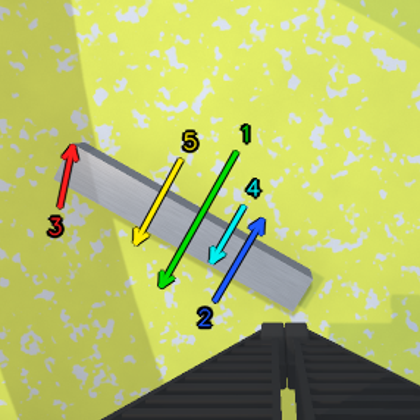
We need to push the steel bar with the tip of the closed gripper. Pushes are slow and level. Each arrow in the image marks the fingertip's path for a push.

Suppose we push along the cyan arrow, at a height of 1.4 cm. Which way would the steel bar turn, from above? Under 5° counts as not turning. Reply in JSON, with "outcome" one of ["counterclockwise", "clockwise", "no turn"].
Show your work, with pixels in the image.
The push goes from (243, 206) to (212, 261).
In the image, it goes mostly down.
The center of mass is at (188, 226).
The push's line passes right of the center of mass.
Pushing down, right of the center of mass, turns it clockwise.
Answer: {"outcome": "clockwise"}
